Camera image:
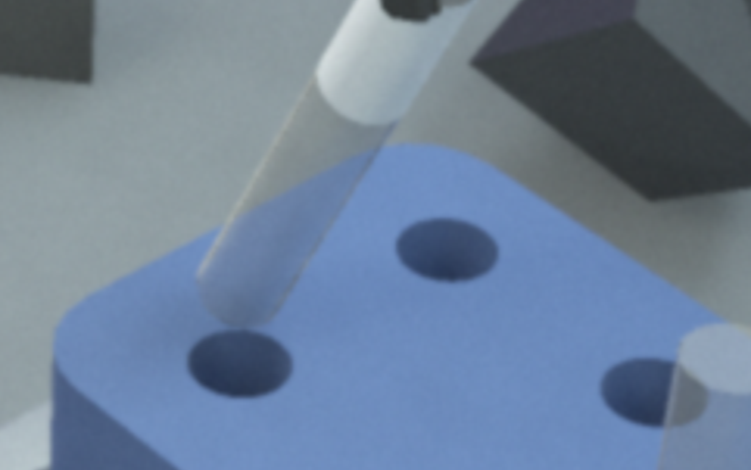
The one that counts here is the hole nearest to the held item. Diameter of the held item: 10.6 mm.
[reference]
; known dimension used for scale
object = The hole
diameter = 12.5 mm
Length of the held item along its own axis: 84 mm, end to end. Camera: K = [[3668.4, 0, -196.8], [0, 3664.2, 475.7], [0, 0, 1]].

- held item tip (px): (236, 293)
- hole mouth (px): (240, 363)
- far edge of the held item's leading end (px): (241, 262)
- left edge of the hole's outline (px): (186, 360)
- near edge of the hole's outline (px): (237, 398)
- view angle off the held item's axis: 39°
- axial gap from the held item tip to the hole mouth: 4.5 mm
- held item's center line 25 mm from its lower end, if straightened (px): (248, 124)
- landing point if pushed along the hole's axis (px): (234, 323)

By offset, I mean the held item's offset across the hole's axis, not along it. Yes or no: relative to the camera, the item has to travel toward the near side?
Yes

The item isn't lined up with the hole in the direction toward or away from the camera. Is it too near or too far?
Too far

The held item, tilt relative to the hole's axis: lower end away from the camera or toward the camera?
away

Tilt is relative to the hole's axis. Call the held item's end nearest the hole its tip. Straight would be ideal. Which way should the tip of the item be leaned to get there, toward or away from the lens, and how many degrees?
Toward the lens, 14°
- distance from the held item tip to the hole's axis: 7.4 mm
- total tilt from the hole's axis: 22°
